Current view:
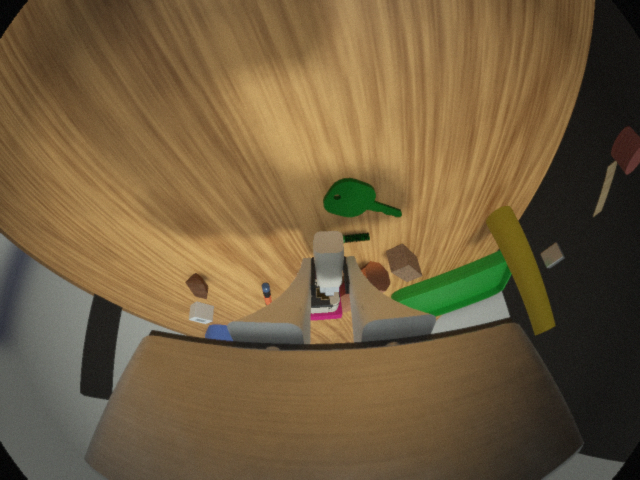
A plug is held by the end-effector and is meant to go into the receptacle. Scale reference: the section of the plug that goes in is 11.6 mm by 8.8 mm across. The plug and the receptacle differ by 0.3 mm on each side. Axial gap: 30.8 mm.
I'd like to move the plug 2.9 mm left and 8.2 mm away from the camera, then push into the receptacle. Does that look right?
Not yet. Tilt the plug's rear end 3 degrees right, pivoting on its tip. Turn it 4 degrees counterclockwise, as seen from its rear end. Then make that move, and push it straight in.
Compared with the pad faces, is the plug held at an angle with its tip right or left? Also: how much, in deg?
0 degrees
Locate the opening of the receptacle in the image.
[324, 292]
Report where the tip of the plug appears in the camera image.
[329, 287]
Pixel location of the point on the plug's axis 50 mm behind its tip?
[328, 245]
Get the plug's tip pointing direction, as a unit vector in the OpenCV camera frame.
[0.04, 0.55, 0.83]
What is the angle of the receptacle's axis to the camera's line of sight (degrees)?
21 degrees
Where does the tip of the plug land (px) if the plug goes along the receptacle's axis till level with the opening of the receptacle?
[327, 302]
